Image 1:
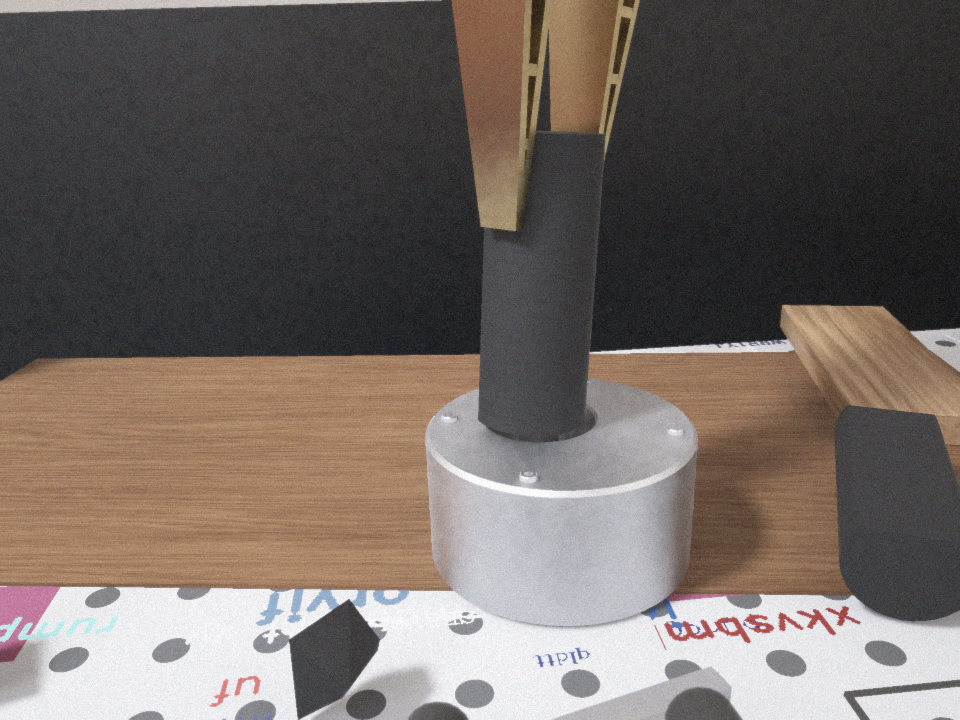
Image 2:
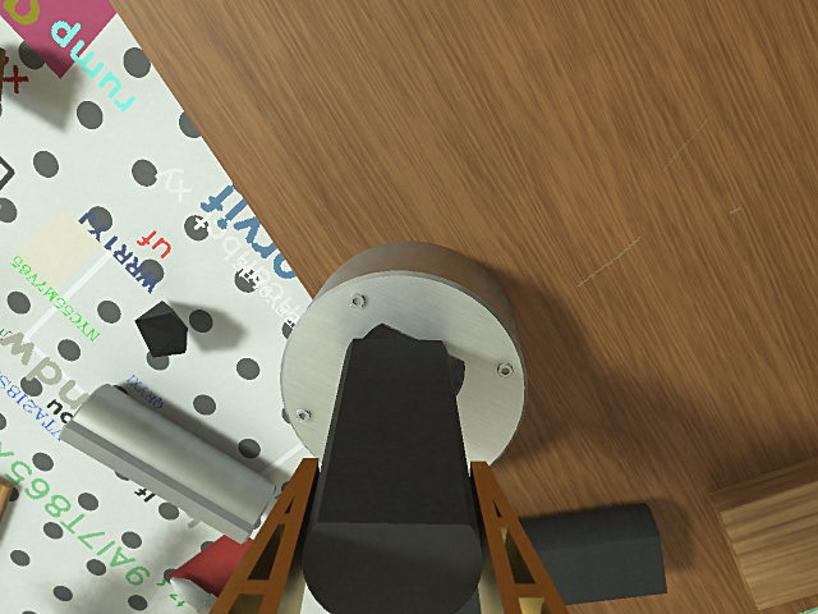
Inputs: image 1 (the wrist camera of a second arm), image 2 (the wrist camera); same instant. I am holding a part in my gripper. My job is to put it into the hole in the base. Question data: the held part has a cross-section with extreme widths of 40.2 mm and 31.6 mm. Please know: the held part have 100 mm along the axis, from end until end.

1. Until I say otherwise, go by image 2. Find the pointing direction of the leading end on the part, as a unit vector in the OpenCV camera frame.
[-0.01, -0.35, 0.94]
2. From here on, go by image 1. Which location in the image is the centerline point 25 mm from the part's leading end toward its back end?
(533, 349)
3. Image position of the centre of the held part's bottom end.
(529, 415)
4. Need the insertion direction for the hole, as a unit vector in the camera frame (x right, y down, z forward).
[0.03, 0.94, 0.35]
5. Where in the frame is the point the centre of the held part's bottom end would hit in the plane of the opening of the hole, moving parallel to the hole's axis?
(529, 419)
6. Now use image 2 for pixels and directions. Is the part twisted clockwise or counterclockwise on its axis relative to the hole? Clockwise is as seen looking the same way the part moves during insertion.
counterclockwise
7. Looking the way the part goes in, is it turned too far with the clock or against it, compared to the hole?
Against it
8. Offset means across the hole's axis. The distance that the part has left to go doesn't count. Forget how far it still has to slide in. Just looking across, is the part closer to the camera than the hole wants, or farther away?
closer
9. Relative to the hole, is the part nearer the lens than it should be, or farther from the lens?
Nearer
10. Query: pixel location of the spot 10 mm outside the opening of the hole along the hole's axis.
(406, 381)
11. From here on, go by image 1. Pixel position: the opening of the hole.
(539, 416)
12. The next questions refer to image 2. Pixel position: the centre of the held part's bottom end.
(397, 367)
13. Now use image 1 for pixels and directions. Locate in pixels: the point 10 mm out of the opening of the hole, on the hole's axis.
(539, 391)
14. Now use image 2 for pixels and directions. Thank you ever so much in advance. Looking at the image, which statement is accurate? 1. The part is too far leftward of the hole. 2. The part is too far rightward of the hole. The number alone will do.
1
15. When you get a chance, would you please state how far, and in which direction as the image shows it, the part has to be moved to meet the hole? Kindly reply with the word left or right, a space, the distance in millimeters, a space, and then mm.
right 4.7 mm
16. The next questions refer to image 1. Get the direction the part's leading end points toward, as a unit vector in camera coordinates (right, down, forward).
[-0.03, 0.96, 0.29]
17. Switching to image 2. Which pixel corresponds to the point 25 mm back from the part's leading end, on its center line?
(396, 399)
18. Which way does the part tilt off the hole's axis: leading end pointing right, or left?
left
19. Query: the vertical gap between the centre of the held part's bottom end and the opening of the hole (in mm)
1.9
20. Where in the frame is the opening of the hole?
(409, 369)
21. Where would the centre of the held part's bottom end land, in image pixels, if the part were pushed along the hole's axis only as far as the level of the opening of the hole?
(397, 364)
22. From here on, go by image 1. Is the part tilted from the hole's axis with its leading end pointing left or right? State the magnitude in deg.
3° left
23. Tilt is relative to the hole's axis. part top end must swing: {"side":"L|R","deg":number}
{"side":"L","deg":3}
